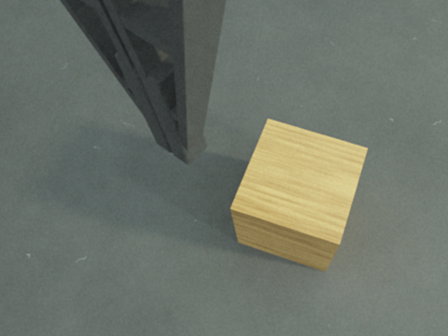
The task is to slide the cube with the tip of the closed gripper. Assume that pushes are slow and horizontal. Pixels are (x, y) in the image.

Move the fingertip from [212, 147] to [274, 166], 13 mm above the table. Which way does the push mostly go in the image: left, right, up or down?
right

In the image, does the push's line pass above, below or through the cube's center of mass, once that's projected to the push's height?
Above it

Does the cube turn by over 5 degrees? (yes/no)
yes
